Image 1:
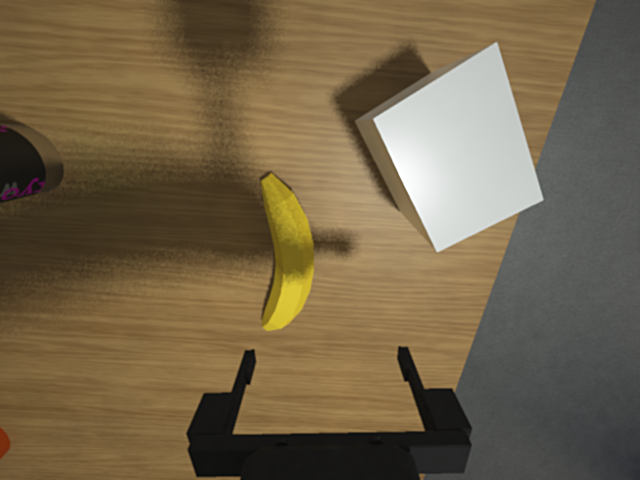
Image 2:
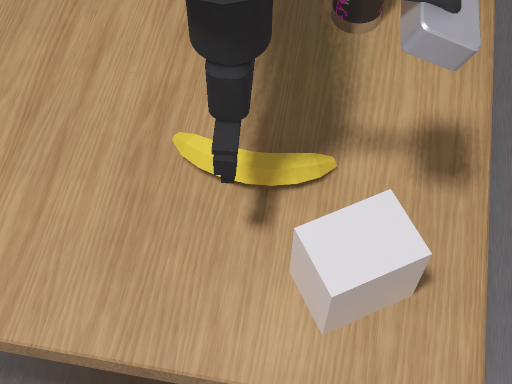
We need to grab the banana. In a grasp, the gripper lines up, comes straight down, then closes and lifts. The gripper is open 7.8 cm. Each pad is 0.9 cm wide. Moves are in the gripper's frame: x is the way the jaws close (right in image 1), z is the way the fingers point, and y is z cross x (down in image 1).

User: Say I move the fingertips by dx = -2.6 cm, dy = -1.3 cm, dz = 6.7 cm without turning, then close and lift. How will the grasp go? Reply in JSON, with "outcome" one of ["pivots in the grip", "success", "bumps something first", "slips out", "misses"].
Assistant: {"outcome": "misses"}
